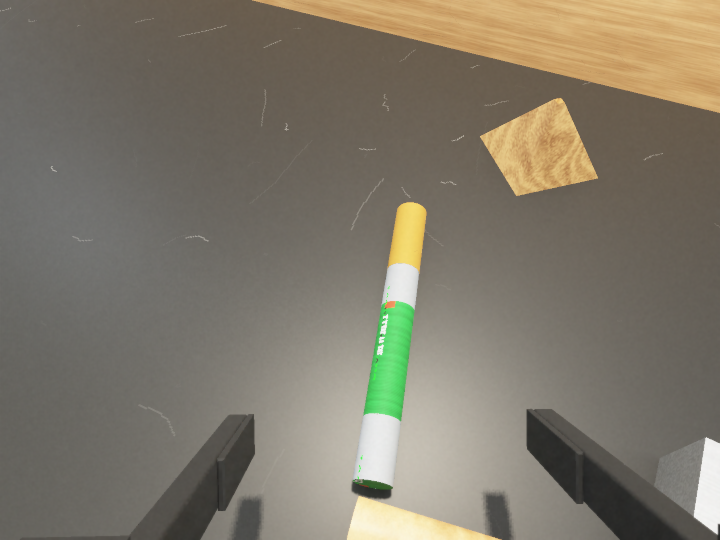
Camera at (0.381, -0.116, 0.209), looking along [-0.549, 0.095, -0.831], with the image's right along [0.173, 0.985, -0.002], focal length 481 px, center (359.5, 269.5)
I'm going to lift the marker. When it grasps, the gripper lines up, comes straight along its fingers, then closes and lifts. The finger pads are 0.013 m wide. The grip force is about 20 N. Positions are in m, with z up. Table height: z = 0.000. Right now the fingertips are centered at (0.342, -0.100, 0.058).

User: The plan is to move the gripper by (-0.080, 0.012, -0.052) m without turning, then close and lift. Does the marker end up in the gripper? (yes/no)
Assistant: yes
